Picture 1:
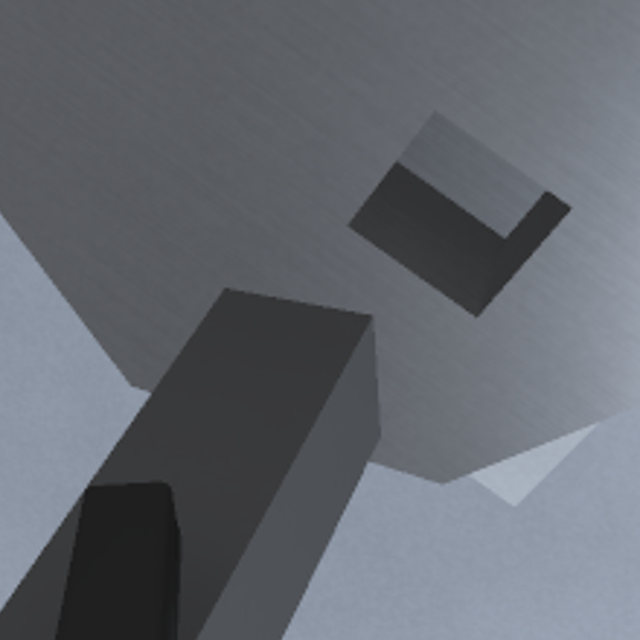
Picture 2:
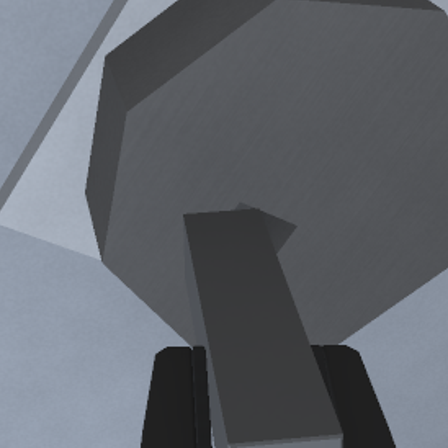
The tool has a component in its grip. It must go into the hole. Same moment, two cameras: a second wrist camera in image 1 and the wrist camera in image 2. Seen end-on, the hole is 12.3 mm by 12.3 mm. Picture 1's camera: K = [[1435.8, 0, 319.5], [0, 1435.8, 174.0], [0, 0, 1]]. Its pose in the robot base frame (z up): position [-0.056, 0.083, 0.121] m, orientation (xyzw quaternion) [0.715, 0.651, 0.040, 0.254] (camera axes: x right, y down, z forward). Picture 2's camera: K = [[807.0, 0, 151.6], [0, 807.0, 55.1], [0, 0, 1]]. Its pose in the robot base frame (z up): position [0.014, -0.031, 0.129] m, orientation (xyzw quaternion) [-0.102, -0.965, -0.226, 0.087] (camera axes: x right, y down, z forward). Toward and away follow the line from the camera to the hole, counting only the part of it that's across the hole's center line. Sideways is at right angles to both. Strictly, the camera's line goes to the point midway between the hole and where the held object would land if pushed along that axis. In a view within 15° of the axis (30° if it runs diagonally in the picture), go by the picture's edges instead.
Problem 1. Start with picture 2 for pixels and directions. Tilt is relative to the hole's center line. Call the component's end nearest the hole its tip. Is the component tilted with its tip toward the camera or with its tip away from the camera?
It's tilted 8.2° with its tip away from the camera.
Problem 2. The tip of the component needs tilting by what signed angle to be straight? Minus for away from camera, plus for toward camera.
+8.2°
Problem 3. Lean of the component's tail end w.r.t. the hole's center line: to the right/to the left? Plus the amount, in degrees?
Left, 5.6°
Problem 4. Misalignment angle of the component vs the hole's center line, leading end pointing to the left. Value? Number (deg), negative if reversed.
-5.6
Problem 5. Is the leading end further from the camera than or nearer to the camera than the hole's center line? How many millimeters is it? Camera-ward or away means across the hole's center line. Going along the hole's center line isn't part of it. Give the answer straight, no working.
Nearer, 11 mm
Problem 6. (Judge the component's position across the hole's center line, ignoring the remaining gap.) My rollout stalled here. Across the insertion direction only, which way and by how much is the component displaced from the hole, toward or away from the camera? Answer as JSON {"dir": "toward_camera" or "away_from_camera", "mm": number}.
{"dir": "toward_camera", "mm": 11}
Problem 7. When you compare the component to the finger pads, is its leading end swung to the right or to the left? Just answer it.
Left
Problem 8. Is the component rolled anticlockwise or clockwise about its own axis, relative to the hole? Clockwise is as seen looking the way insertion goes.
Anticlockwise
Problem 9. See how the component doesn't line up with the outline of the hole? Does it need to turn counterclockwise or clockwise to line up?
clockwise
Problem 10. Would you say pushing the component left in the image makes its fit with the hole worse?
Yes
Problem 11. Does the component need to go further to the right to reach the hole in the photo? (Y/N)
Y
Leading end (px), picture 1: [305, 360]
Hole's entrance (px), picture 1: [456, 217]
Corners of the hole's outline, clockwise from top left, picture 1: [435, 109], [572, 208], [476, 318], [346, 225]
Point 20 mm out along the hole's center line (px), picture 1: [395, 357]
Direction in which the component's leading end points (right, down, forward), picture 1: [0.36, -0.53, 0.77]
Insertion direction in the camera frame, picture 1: [0.27, -0.42, 0.87]
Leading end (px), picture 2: [221, 243]
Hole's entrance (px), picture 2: [248, 242]
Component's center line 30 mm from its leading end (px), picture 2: [260, 390]
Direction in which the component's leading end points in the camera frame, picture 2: [-0.07, -0.34, 0.94]
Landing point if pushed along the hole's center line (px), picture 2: [203, 204]
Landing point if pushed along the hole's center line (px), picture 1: [340, 293]
